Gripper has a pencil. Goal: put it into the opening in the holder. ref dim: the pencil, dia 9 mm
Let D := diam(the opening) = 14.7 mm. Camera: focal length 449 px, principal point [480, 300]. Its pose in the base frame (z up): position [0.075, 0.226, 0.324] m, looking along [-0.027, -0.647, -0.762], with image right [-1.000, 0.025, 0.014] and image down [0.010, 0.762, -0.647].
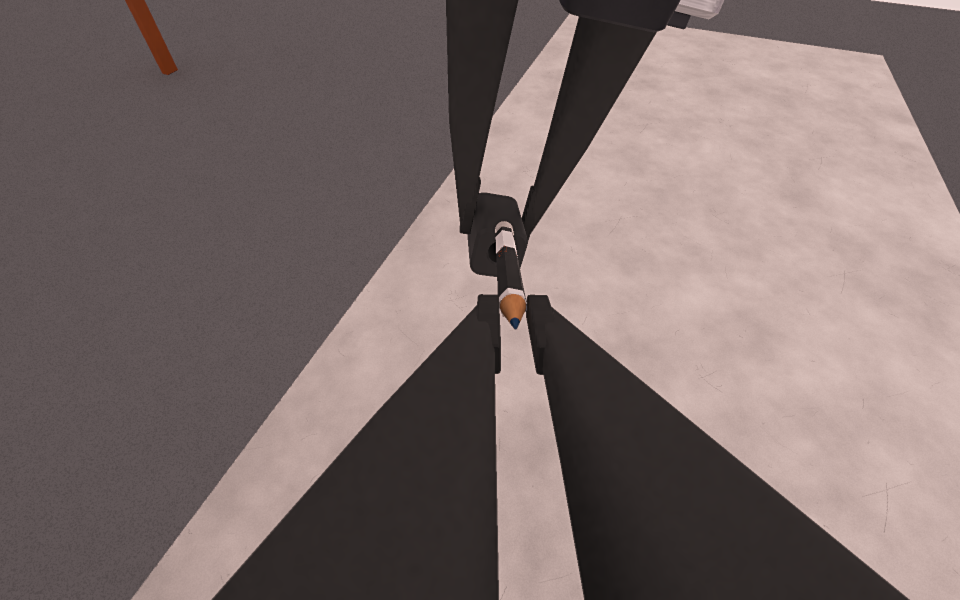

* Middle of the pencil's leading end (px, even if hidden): [503, 229]
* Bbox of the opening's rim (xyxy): [488, 241, 514, 264]
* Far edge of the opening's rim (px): [503, 263]
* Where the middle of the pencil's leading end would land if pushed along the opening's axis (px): [502, 221]
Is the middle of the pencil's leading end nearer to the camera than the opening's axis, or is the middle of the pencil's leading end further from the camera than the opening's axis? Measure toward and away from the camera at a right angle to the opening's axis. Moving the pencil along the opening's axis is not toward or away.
Nearer
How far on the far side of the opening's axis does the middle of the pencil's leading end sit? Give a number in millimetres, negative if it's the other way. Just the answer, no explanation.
-19.2
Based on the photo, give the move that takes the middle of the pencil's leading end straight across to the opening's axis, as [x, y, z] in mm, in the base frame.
[-0.3, 3.8, -19.2]
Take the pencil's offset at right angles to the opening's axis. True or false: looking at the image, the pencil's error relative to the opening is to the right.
True
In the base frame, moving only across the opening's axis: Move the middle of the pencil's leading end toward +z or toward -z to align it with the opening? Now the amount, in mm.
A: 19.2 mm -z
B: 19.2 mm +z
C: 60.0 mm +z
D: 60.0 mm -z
A
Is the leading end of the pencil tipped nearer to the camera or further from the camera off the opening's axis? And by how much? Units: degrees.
18° further
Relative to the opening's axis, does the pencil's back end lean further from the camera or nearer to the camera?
Nearer
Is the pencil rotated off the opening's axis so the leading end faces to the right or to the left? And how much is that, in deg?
1° right
